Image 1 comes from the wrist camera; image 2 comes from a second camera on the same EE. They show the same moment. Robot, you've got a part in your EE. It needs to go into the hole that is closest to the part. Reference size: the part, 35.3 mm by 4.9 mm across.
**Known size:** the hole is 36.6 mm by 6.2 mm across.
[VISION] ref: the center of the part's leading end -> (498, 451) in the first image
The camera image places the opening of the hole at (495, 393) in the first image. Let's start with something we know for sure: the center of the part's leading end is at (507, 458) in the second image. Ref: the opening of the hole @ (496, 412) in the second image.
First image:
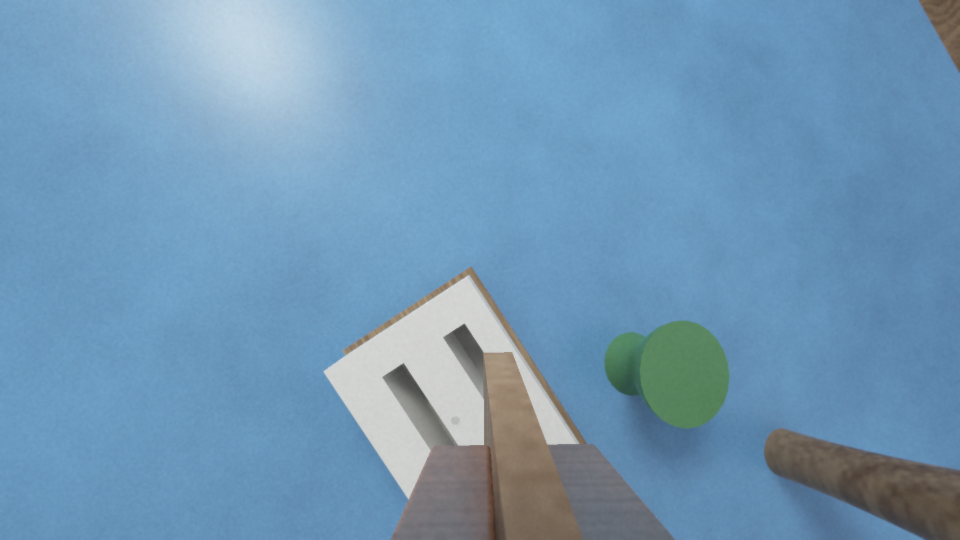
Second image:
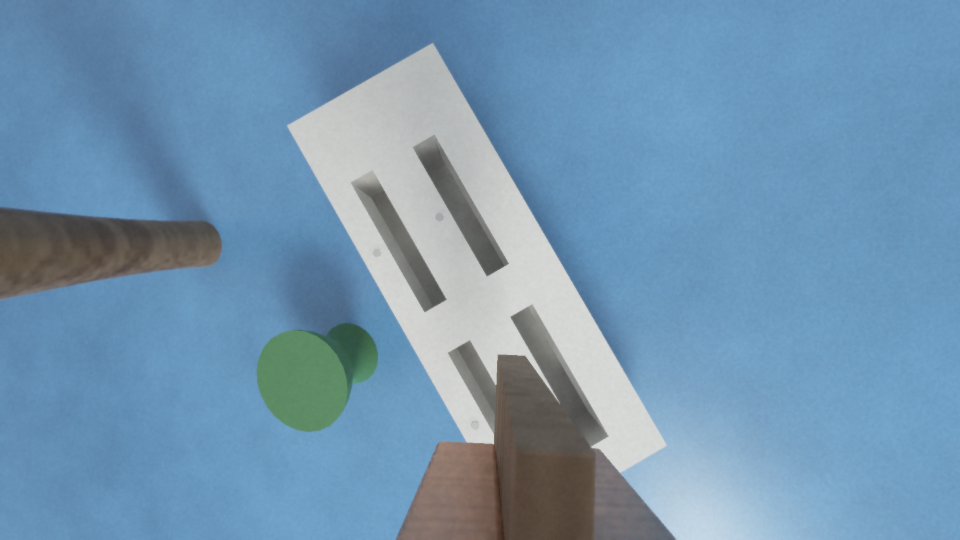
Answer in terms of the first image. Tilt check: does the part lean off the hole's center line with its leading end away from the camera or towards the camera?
Towards
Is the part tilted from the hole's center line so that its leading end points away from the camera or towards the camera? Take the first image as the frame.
Towards
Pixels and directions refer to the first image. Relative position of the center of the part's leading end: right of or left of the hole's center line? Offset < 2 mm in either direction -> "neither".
neither
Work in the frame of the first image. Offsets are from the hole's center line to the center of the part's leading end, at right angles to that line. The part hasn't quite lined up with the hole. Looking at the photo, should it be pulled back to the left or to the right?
It should be pulled back to the right.
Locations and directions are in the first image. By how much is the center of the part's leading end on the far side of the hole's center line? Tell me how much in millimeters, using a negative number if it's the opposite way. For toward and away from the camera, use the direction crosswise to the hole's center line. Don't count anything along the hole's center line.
1
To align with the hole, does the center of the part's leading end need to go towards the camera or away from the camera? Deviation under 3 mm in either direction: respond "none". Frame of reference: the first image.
none
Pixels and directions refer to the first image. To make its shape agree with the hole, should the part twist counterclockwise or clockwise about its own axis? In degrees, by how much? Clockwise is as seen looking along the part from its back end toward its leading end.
Counterclockwise, 33°
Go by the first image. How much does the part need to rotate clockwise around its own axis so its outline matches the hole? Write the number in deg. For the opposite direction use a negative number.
-33
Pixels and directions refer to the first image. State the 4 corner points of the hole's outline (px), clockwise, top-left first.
(442, 337), (464, 323), (547, 449), (525, 463)
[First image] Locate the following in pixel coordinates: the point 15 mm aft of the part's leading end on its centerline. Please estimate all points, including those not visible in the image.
(506, 515)
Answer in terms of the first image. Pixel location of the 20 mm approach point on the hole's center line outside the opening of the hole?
(500, 430)
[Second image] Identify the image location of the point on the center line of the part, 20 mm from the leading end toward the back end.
(516, 526)
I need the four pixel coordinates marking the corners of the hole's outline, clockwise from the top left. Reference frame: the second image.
(447, 352), (469, 340), (546, 473), (523, 486)
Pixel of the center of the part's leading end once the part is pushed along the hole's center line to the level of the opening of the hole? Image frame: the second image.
(499, 407)
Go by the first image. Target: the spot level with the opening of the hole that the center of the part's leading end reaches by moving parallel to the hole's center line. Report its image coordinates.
(492, 398)
